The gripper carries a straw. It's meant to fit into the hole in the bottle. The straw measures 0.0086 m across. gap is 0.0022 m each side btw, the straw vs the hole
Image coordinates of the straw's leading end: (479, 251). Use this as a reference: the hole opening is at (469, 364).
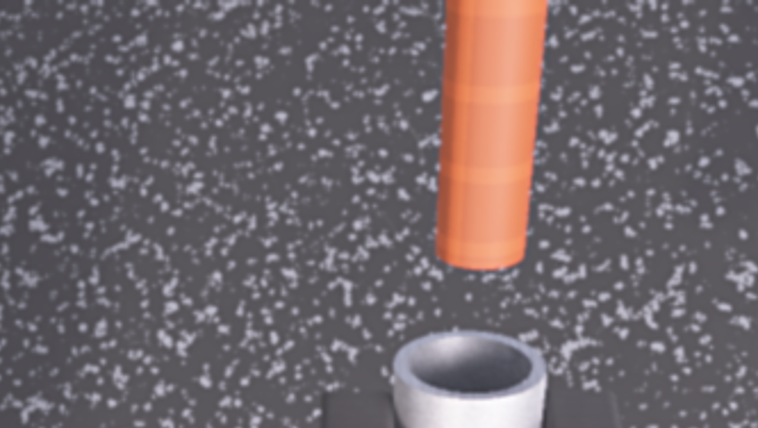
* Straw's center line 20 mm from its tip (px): (494, 30)
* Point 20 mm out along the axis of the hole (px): (481, 169)
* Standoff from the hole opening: 11.9 mm
